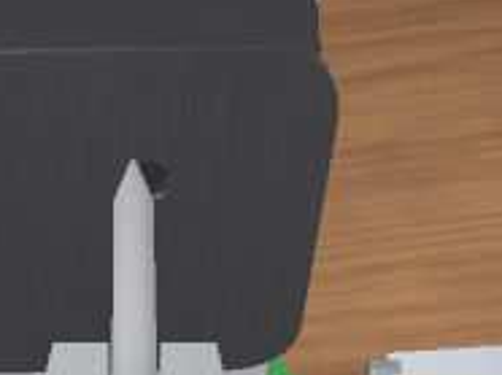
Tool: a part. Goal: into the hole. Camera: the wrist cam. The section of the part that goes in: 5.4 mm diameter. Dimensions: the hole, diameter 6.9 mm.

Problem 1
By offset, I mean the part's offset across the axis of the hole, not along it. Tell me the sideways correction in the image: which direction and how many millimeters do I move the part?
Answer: Right, 2.4 mm

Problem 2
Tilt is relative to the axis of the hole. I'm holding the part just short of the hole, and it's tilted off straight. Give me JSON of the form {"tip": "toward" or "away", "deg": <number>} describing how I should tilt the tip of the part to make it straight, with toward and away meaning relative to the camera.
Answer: {"tip": "away", "deg": 3.9}

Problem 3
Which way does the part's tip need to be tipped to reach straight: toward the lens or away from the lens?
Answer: Away from the lens, by 3.9°.

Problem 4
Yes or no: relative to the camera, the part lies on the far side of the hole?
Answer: No

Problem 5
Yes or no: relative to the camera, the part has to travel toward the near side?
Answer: No

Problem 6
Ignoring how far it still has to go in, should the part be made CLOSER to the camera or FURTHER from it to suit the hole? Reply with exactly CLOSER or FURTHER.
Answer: FURTHER
